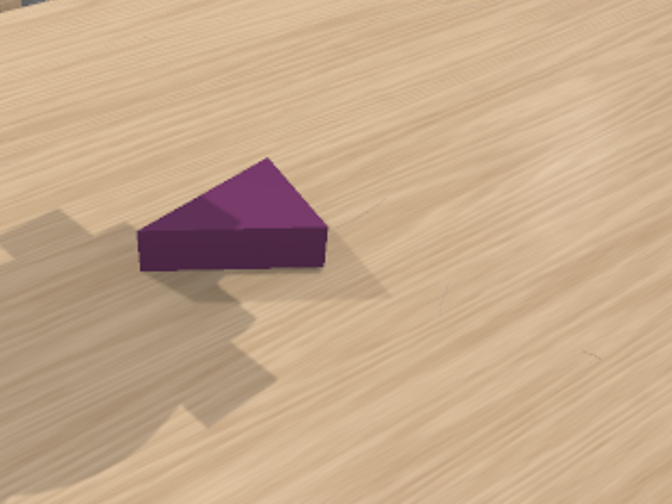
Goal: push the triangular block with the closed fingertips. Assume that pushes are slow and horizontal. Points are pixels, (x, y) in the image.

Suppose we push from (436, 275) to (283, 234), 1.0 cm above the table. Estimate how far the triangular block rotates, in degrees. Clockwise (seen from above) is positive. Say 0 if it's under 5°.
0

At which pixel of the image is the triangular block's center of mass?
(244, 223)

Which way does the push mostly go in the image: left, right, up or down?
left
